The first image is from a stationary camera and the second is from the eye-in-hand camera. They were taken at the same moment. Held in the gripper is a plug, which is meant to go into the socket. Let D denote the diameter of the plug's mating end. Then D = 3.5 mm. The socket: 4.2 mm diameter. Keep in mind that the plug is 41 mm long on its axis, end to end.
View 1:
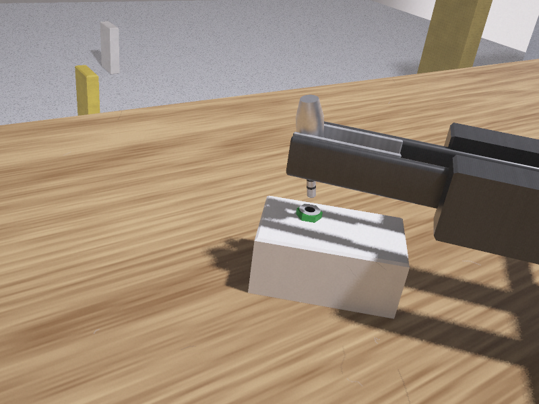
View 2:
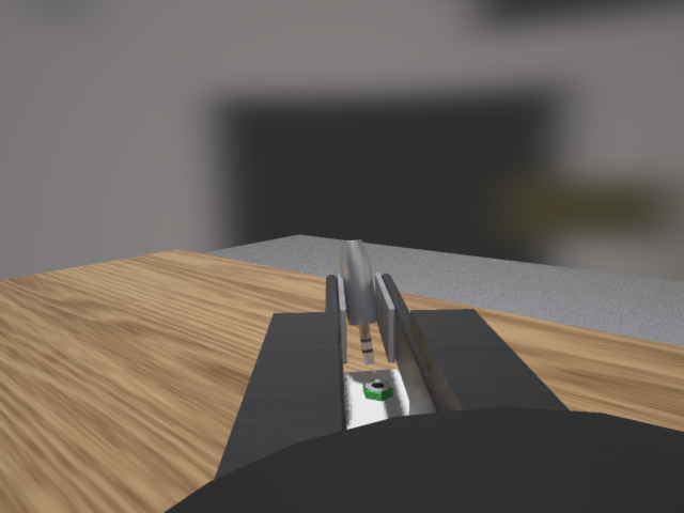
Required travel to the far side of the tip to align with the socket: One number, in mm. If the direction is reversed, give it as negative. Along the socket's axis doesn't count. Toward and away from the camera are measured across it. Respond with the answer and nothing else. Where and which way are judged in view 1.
2.7
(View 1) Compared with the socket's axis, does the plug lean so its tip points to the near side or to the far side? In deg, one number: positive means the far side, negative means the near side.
6
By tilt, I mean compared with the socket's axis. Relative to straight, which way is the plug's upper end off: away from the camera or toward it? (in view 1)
Its upper end is off toward the camera.
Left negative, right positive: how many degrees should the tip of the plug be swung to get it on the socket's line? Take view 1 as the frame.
-9°
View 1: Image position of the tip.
(311, 196)
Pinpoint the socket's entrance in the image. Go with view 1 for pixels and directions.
(309, 209)
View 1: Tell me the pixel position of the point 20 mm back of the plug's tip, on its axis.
(310, 150)
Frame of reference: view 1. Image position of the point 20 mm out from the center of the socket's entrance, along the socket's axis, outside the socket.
(317, 164)
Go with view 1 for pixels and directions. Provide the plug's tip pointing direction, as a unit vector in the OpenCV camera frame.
[0.06, 0.81, 0.58]
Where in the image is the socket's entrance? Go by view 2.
(377, 385)
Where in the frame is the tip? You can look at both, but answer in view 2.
(369, 364)
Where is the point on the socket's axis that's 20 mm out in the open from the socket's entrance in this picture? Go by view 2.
(377, 327)
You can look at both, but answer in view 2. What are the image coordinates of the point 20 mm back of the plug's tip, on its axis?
(360, 303)
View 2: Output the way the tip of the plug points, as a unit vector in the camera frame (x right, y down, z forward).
[0.15, 0.99, 0.05]
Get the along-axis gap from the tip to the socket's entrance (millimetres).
7.6
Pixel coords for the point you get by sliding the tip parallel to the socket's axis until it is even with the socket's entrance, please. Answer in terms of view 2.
(369, 385)
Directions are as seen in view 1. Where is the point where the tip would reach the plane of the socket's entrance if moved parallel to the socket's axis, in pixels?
(308, 212)
